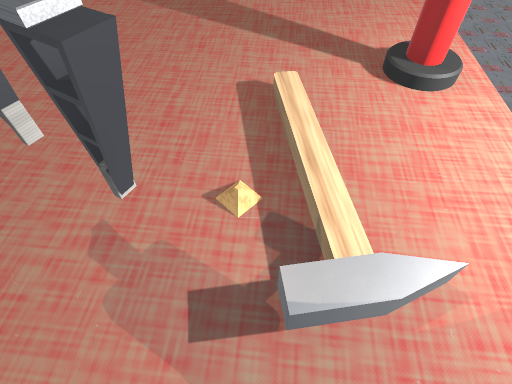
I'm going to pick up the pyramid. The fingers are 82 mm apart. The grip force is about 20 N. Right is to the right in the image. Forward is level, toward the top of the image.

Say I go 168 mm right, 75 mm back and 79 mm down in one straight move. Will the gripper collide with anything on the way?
Yes.
